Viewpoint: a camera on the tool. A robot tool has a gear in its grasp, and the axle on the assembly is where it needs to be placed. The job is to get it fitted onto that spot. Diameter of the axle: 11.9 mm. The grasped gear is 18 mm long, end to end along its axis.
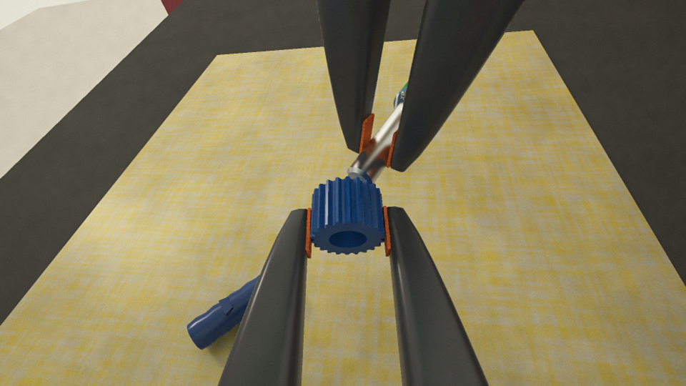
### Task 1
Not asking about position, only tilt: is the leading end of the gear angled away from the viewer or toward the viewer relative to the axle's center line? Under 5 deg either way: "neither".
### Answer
away

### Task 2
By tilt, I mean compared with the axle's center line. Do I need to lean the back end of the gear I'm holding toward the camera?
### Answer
No.
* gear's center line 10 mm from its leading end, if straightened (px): (332, 216)

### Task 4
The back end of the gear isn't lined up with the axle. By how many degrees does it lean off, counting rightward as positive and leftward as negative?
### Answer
+31°

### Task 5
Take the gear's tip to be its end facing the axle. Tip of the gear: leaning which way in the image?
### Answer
Left

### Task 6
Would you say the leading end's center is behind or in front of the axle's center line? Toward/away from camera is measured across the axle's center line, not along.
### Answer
behind
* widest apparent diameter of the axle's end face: 23 px
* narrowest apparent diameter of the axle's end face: 12 px
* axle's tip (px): (357, 180)
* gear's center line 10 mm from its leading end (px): (347, 219)
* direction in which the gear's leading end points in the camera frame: [-0.01, -0.82, 0.57]
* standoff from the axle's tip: 8 mm
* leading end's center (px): (346, 197)
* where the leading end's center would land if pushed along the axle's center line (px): (357, 183)
